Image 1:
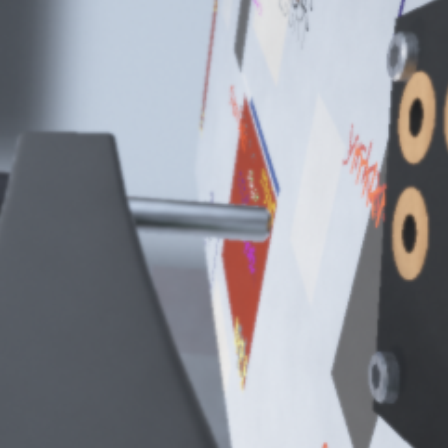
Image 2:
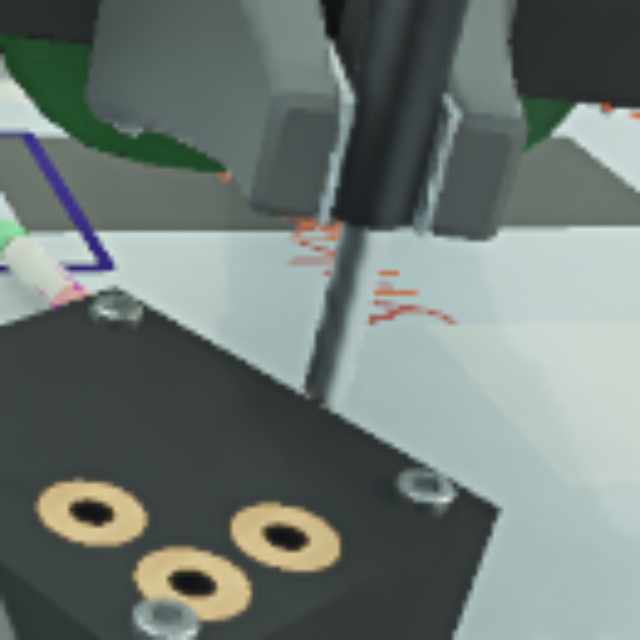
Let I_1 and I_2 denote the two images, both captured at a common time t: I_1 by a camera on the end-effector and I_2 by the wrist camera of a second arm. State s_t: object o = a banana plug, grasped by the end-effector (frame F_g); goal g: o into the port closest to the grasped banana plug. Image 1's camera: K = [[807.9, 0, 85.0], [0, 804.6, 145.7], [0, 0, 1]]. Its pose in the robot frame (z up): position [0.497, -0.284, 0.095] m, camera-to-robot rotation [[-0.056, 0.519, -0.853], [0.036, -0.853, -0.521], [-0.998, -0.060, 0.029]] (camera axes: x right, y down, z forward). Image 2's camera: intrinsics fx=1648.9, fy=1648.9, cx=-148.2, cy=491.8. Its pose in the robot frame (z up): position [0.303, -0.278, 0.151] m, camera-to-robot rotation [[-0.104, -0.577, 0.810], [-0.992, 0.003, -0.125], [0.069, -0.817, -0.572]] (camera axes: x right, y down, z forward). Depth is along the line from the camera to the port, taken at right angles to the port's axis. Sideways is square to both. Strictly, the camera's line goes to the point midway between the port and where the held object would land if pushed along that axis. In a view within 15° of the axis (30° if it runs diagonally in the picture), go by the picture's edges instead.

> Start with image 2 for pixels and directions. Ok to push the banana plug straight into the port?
Yes. It's lined up and straight, so slide it straight in.
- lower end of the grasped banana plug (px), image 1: [268, 224]
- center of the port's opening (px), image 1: [409, 233]
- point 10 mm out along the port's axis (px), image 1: [319, 227]
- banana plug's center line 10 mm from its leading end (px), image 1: [179, 217]
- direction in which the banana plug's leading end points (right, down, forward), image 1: [1.00, 0.08, -0.01]
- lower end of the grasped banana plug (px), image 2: [324, 396]
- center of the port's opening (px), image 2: [285, 537]
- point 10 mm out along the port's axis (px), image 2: [309, 449]
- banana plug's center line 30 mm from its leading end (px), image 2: [402, 72]
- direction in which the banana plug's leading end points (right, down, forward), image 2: [-0.04, 0.82, 0.57]
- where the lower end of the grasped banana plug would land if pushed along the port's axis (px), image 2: [285, 537]
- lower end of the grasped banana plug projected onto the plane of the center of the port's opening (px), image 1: [409, 233]
